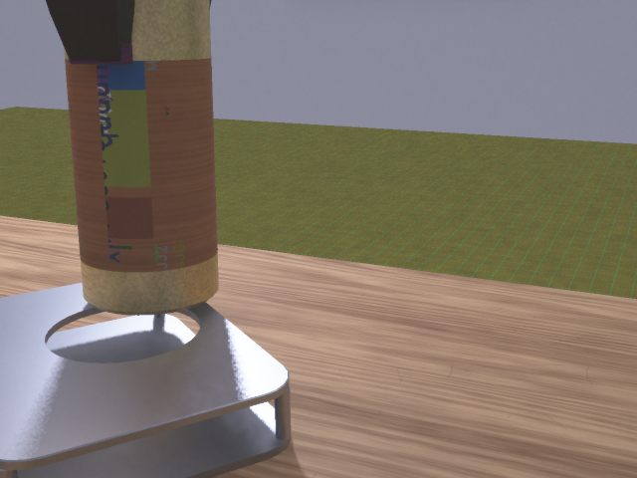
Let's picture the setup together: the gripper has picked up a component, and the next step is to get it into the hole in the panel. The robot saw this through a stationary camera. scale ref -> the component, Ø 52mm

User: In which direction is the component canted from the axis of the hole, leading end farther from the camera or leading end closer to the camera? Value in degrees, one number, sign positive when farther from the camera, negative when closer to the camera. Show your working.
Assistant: If it were straight, the component would be seen about 69° from end-on
It's seen about 72° from end-on
Its top leans 72 - 69 = 3° farther from the camera, so its leading end points closer to the camera
=> -3
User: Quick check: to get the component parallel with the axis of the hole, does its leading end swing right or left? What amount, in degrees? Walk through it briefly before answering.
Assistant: Leading end at [152, 294]
50 mm back along its center line: [145, 168]
If it were straight, that would be at [142, 169]
The difference has a component of 3.3 px right
At about 2.72 px/mm, that's 3.3 / 2.72 = 1.2 mm
Its top leans asin(1.2 / 50) = 1° that way, so its leading end points left
=> 1 degree right
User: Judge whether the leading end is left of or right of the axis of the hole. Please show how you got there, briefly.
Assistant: Leading end at [152, 294], hole at [124, 329]
Gap along the axis ≈ 2.5 mm
Pushed straight in, it lands at [152, 300]
Its miss has a component of 31.1 px right
Scale that way ≈ 2.72 px/mm
Offset = 31.1 / 2.72 = 11.4 mm
=> Right
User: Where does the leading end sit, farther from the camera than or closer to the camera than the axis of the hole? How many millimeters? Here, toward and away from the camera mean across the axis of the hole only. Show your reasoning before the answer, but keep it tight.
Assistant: Leading end at [152, 294], hole at [124, 329]
Gap along the axis ≈ 2.5 mm
Pushed straight in, it lands at [152, 300]
Its miss has a component of 26.2 px farther from the camera
Scale that way ≈ 0.99 px/mm
Offset = 26.2 / 0.99 = 26.5 mm
=> 26.5 mm farther
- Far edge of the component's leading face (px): [149, 276]
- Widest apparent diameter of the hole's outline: 156 px
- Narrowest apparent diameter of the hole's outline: 59 px
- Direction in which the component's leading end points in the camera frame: [0.00, 0.97, 0.25]
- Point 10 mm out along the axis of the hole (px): [121, 303]
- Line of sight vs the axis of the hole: 67 degrees
